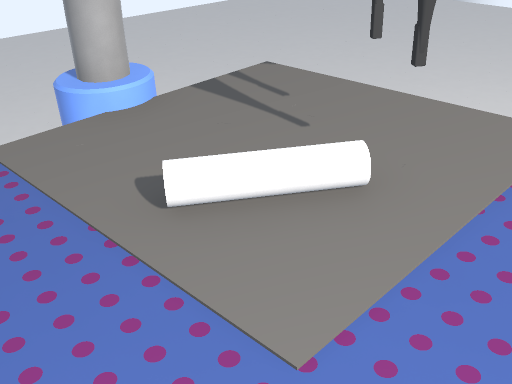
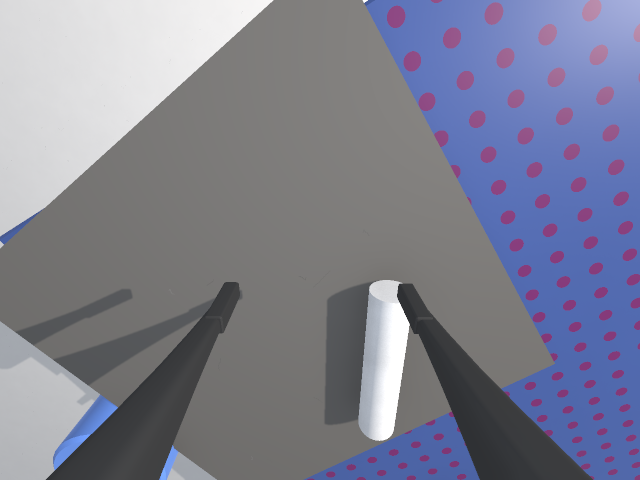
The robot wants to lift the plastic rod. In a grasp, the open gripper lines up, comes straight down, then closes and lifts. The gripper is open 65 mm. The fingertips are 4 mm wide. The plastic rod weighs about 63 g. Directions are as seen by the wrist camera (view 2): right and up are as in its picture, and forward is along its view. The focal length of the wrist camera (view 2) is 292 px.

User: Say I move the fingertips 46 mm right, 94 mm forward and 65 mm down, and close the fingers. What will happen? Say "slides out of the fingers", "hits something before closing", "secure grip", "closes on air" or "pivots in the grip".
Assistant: secure grip

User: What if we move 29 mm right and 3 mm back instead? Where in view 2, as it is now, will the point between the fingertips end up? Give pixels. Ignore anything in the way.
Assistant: (390, 291)

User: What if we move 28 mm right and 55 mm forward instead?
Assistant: (365, 274)

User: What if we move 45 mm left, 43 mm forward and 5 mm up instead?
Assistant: (239, 267)

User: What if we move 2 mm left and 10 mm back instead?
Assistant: (312, 294)

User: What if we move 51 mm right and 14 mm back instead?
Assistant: (457, 296)

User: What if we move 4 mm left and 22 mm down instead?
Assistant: (309, 343)

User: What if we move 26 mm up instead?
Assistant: (318, 227)
